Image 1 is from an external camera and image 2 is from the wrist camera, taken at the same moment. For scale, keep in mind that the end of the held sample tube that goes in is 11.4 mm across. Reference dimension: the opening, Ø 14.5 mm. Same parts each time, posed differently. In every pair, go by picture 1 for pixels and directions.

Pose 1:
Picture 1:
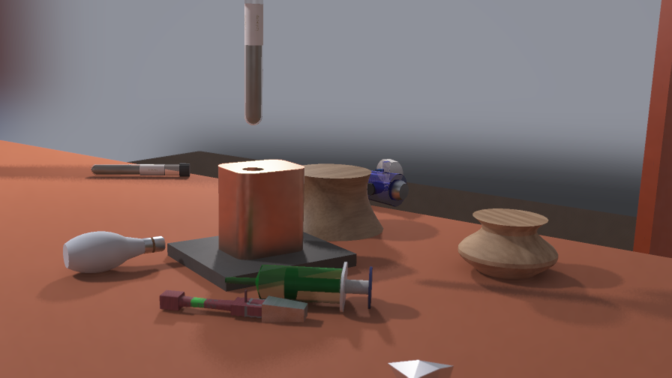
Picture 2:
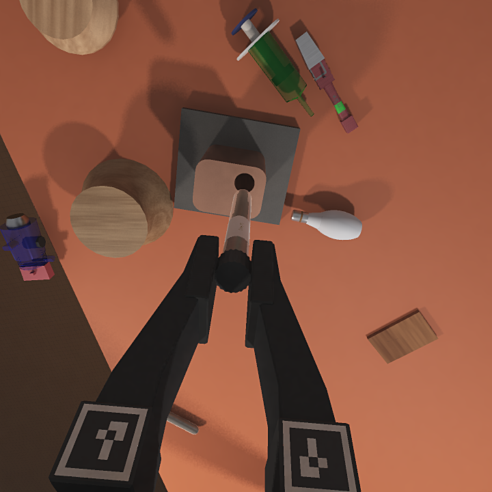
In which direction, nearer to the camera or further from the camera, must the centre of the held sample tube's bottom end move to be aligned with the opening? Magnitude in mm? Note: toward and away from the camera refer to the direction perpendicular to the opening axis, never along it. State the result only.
0.0 mm
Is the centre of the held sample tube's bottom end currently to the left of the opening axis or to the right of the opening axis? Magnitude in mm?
0.0 mm
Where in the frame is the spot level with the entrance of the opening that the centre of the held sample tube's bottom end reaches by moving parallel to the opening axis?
(253, 169)
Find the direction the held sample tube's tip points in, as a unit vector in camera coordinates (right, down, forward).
[-0.03, 0.98, 0.20]
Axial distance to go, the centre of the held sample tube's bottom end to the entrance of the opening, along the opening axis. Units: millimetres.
28.7 mm

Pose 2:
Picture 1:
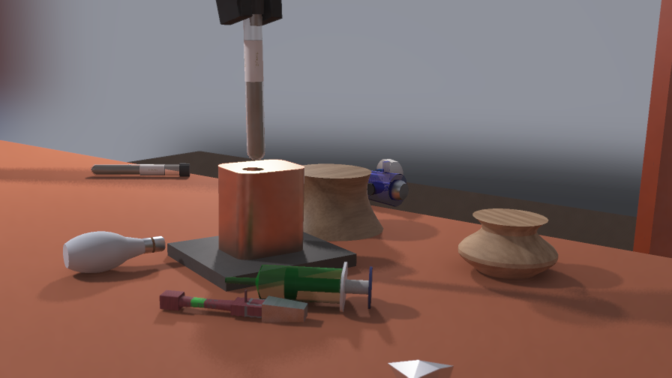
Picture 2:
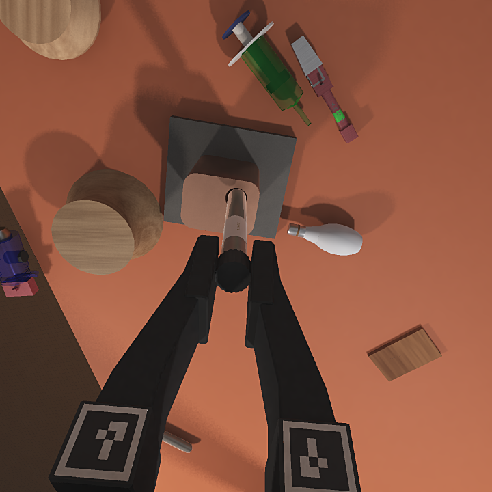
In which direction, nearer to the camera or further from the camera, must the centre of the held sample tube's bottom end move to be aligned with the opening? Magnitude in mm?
4.1 mm further
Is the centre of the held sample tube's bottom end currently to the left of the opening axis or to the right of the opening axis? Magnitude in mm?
2.0 mm right
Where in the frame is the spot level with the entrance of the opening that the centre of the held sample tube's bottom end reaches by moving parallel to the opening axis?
(256, 170)
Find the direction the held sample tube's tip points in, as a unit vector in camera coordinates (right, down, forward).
[0.00, 0.97, 0.23]
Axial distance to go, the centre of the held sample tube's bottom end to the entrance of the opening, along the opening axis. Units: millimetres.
6.7 mm

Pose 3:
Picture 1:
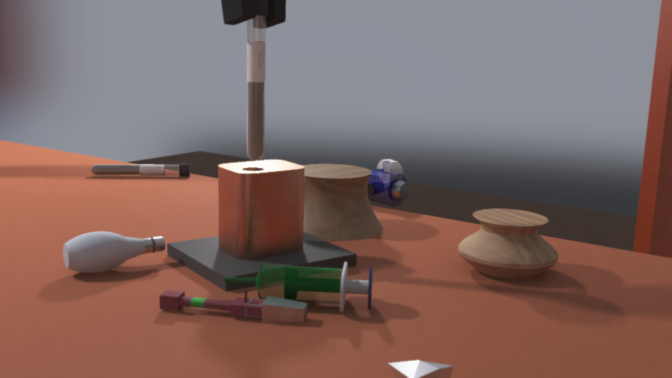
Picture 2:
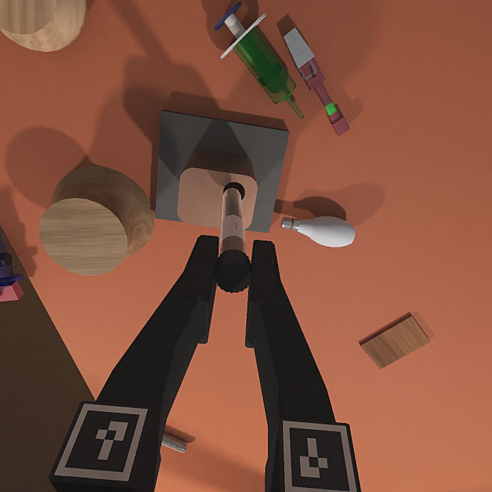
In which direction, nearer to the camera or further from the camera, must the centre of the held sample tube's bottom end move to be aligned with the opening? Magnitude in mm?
0.2 mm nearer
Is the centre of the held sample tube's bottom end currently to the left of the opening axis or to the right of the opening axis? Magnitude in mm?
1.6 mm right
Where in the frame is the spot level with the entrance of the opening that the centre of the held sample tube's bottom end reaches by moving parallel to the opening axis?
(255, 169)
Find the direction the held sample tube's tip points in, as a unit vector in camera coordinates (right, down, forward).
[-0.03, 0.98, 0.20]
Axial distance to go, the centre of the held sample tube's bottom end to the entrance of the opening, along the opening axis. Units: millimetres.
6.0 mm

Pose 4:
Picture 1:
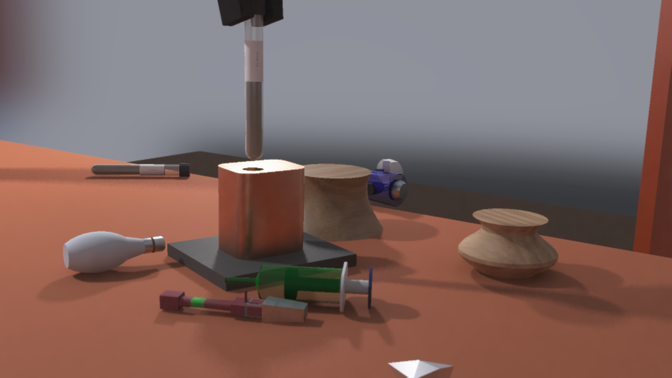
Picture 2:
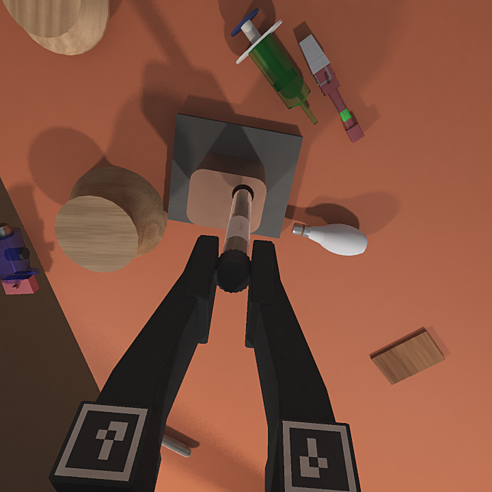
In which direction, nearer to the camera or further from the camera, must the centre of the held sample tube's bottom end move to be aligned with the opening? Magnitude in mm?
1.3 mm further
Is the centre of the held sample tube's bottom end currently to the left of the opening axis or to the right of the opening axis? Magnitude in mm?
0.8 mm right
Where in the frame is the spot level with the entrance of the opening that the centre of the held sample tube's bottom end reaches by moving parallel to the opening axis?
(254, 169)
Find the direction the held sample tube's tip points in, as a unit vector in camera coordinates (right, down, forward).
[-0.02, 0.98, 0.19]
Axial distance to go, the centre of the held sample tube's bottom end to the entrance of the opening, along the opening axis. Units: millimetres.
6.4 mm

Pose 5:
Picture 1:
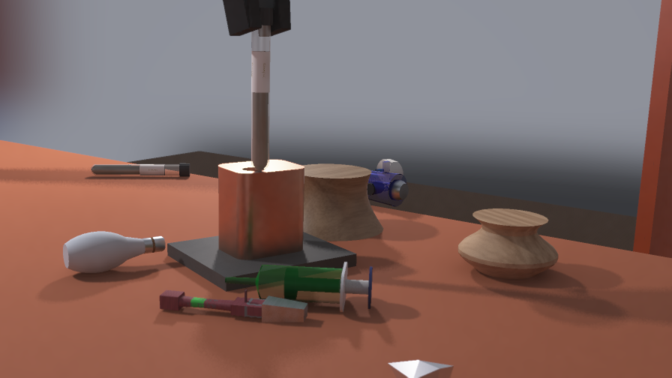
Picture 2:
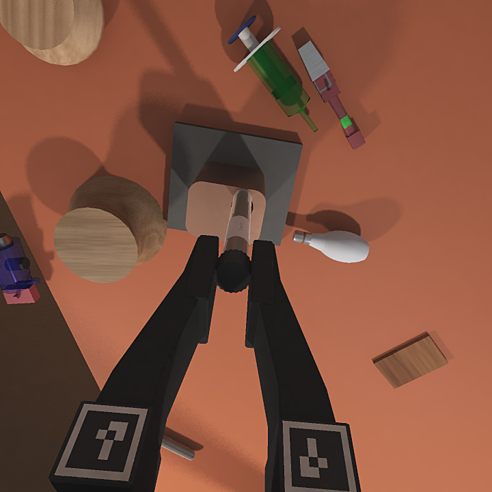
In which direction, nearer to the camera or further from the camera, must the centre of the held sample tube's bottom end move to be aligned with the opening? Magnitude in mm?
6.3 mm further
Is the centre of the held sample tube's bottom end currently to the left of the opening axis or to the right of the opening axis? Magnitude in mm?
4.4 mm right
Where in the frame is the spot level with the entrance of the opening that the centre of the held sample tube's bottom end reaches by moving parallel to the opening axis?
(260, 171)
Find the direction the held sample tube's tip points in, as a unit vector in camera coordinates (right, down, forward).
[-0.03, 0.98, 0.20]
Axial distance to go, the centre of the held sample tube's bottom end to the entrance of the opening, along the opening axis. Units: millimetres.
0.1 mm

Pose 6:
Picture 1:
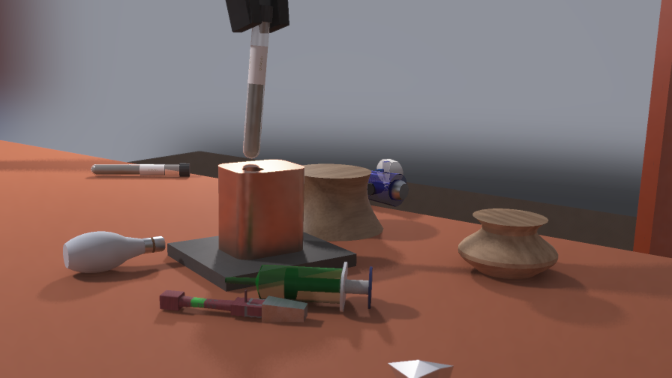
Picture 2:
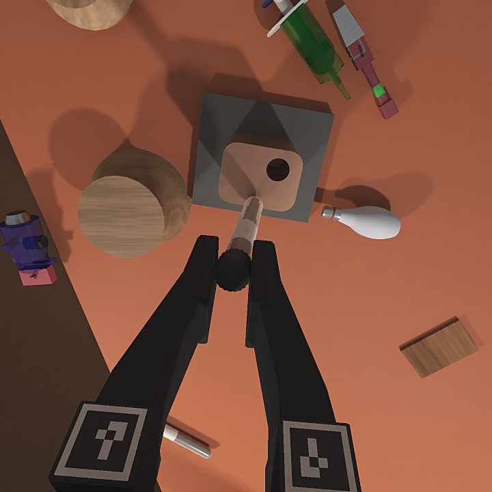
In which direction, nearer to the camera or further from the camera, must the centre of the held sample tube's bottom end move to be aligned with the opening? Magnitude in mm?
25.1 mm nearer
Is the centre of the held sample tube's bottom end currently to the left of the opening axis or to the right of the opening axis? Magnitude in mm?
1.6 mm left
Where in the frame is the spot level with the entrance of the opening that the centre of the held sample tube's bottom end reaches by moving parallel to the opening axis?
(250, 162)
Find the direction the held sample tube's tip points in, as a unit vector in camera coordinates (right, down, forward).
[-0.09, 0.98, 0.15]
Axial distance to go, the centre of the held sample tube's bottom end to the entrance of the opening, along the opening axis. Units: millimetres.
3.0 mm
